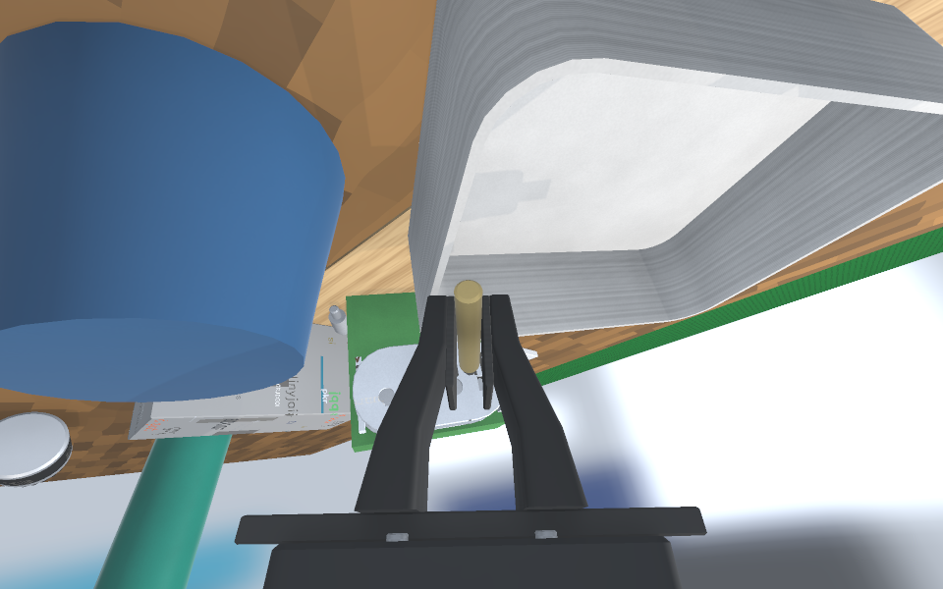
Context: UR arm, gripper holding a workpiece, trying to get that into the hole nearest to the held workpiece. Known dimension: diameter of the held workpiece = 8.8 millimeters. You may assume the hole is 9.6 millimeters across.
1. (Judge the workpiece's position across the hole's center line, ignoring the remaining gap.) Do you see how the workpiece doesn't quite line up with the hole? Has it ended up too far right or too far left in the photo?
It's ended up too far left.
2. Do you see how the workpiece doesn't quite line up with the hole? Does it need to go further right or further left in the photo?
It needs to go further right.
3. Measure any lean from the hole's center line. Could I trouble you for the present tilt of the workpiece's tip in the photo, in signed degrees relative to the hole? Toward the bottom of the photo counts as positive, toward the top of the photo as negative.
+6°
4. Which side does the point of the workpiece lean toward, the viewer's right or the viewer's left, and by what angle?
The viewer's right, 13°
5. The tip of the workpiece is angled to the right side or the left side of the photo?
It is angled to the right side.
